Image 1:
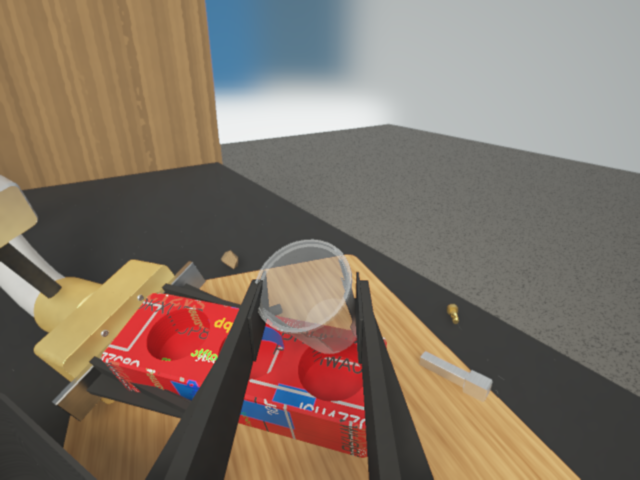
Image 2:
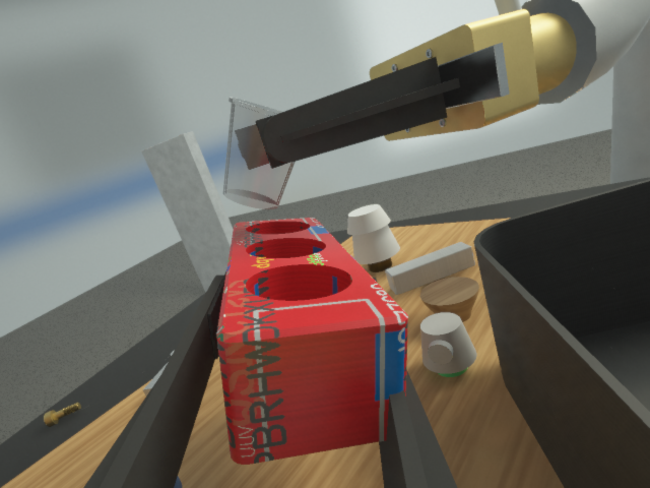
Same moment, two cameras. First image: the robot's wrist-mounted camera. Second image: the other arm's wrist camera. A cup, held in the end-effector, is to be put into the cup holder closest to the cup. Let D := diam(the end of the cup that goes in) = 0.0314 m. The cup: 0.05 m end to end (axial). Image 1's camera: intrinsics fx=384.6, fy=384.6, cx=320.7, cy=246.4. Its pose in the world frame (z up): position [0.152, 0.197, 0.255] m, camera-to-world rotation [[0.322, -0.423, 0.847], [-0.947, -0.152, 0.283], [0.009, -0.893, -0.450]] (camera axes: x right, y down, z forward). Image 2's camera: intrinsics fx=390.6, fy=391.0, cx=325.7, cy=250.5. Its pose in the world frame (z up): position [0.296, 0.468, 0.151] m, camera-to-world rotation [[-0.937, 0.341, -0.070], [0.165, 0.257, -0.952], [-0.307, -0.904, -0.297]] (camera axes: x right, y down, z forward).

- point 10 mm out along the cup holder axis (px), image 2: [277, 210]
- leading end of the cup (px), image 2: [251, 199]
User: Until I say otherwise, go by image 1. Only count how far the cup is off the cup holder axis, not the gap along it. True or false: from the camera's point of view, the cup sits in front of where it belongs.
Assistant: False
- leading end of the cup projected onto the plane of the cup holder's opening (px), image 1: [333, 343]
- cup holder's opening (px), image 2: [278, 227]
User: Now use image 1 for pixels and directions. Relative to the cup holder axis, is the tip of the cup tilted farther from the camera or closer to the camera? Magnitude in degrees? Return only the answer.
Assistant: 13.3° farther
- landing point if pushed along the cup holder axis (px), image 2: [253, 230]
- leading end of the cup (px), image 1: [331, 324]
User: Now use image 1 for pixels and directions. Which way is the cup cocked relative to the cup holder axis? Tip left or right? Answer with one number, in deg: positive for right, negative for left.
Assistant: 13.1
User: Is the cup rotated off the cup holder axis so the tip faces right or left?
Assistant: right
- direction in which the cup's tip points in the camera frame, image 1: [0.29, 0.52, 0.80]
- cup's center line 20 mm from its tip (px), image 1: [320, 309]
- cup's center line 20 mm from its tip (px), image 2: [259, 164]
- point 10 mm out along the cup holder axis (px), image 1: [331, 357]
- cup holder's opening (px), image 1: [333, 367]
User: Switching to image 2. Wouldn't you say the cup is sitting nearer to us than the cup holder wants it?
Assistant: Yes
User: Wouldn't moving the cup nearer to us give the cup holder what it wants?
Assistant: No
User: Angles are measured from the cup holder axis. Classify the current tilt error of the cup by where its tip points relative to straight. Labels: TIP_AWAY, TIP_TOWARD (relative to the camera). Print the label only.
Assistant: TIP_AWAY
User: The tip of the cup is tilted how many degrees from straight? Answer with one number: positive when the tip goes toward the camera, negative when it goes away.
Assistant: -7.4°
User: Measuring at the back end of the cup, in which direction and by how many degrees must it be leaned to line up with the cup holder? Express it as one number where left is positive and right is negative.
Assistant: +17.1°
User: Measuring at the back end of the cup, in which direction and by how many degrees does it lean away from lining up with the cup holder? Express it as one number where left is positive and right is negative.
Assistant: -17.1°
